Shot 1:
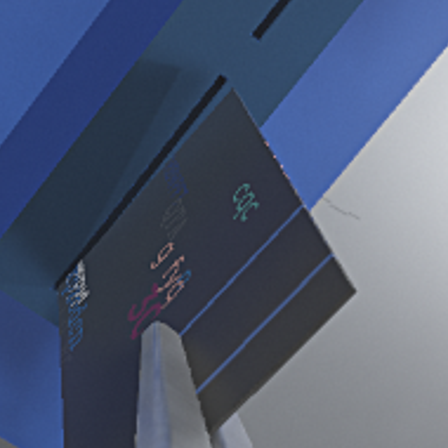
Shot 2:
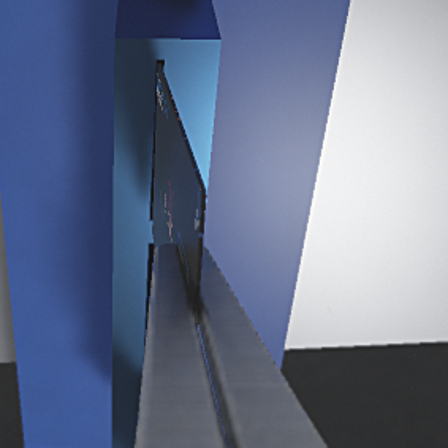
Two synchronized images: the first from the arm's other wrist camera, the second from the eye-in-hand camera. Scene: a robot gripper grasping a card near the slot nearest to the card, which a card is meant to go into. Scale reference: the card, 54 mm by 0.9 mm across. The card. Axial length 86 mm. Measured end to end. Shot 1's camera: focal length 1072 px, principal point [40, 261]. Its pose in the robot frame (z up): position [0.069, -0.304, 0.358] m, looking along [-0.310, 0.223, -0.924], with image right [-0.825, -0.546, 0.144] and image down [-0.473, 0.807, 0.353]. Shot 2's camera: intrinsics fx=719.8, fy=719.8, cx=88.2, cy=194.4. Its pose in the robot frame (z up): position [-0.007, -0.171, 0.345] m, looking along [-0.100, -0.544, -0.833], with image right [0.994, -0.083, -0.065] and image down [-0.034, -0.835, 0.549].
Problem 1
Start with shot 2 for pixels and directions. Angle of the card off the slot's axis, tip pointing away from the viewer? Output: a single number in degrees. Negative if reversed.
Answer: +8

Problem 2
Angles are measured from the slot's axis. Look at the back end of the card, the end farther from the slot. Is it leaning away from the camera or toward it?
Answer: Toward it

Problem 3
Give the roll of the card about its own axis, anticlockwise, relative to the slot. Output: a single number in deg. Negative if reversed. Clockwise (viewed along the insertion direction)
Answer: 0

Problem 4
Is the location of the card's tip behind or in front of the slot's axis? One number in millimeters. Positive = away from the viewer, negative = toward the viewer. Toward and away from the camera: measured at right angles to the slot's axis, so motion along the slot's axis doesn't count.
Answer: +0.1
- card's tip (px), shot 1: [143, 192]
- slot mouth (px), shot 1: [138, 187]
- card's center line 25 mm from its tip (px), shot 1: [155, 244]
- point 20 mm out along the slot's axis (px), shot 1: [162, 218]
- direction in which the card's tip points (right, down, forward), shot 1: [0.00, -0.42, 0.91]
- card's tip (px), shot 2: [156, 152]
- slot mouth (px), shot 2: [156, 145]
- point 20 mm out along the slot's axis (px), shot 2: [157, 181]
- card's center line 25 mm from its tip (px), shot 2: [164, 187]
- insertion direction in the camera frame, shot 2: [0.06, -0.55, 0.83]
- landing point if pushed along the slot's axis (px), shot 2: [156, 145]
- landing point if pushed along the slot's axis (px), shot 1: [138, 187]
